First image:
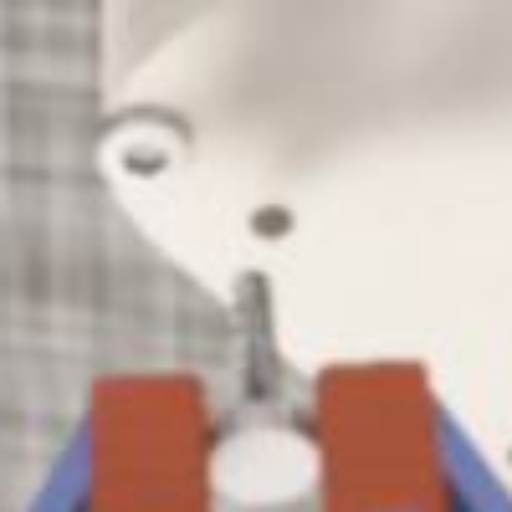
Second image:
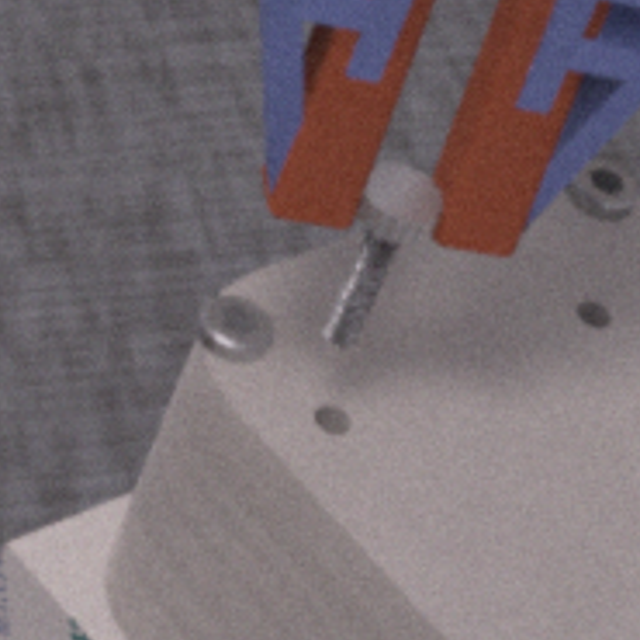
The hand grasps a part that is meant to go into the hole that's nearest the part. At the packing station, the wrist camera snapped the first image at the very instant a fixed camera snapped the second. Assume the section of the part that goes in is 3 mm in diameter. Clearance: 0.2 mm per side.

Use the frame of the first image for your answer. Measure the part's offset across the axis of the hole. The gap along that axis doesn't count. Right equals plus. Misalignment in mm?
-2 mm
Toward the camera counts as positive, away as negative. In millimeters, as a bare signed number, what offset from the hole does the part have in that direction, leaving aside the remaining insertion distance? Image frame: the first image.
2
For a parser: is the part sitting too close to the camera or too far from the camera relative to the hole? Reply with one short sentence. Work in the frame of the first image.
It is too close to the camera.
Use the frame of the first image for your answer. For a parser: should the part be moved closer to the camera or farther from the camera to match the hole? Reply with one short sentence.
It should be moved farther from the camera.
